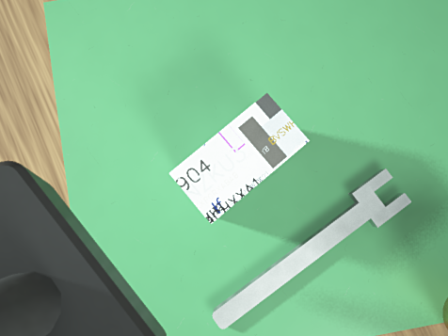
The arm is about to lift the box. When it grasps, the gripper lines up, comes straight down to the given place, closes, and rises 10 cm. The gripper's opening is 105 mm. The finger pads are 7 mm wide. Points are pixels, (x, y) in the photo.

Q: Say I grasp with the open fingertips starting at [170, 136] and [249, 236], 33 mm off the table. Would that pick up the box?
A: Yes.
